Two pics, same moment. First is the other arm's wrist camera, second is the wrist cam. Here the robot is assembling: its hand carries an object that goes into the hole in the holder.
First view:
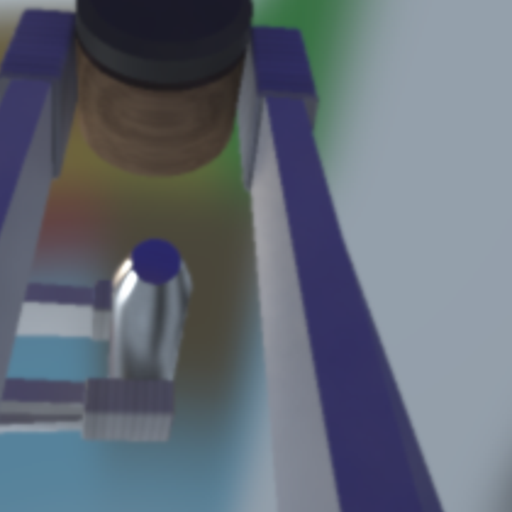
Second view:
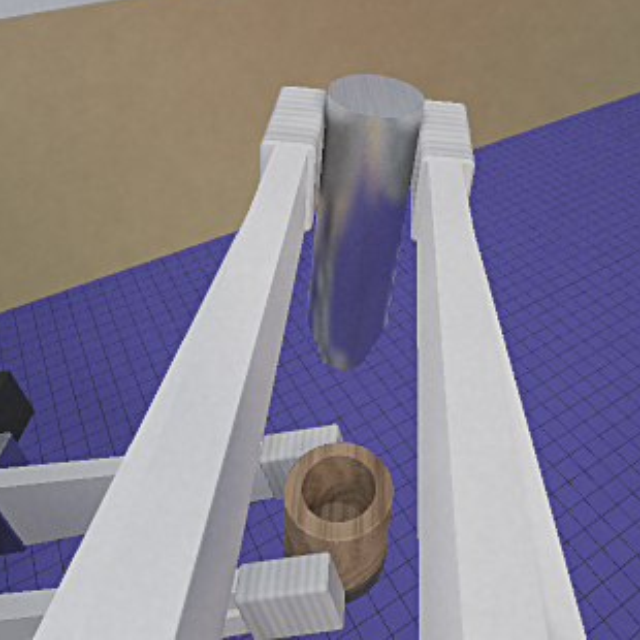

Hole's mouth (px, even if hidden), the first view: (157, 117)
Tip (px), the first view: (155, 261)
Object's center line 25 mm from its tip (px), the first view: (148, 317)
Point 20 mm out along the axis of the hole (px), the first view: (151, 191)
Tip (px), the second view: (342, 350)
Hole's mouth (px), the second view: (339, 487)
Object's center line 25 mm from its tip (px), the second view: (355, 255)
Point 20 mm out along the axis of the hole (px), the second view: (342, 428)
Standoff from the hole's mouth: 41.6 mm
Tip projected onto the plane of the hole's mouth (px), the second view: (335, 480)
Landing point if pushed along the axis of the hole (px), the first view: (167, 122)
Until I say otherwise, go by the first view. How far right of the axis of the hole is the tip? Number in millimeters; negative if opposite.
1.7
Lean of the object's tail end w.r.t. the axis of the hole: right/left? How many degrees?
1 degree left
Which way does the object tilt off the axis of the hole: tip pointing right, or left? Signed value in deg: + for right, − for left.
1
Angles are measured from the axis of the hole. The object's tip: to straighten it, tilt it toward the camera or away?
Away, by 3°.
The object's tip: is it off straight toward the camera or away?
Toward, by 3°.
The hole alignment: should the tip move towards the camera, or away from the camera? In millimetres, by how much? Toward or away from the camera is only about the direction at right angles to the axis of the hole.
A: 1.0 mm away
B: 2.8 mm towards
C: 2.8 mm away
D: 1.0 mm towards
A
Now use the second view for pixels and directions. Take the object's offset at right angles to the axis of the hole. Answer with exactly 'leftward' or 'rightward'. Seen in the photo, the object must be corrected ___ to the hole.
rightward
